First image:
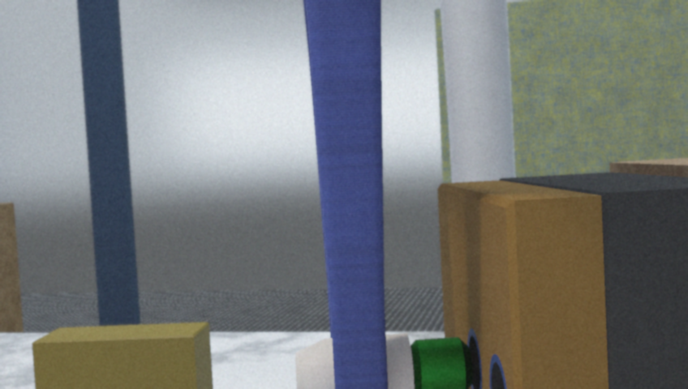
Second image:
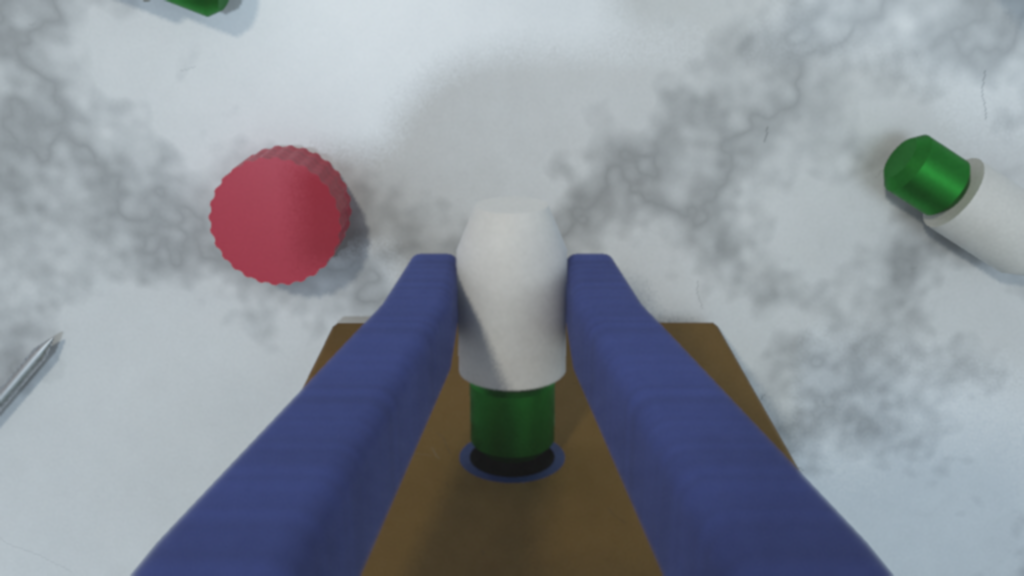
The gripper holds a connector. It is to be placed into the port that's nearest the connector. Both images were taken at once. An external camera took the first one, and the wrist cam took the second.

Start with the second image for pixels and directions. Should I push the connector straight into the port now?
Yes. It's lined up and straight, so guide it straight in.
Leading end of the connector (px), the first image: (468, 365)
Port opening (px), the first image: (474, 365)
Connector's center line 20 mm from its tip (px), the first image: (383, 370)
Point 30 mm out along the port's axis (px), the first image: (346, 373)
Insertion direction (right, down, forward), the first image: [1.00, -0.06, 0.04]
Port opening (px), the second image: (512, 456)
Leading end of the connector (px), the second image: (512, 448)
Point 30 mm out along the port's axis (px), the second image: (511, 279)
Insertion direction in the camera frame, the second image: [0.00, 0.95, 0.31]
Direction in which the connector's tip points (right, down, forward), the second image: [0.00, 0.95, 0.31]
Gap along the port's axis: 1.4 mm
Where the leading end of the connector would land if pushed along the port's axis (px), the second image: (512, 456)
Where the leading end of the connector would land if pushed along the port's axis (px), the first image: (474, 365)
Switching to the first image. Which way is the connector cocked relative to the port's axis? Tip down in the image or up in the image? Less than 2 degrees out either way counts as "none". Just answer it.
none
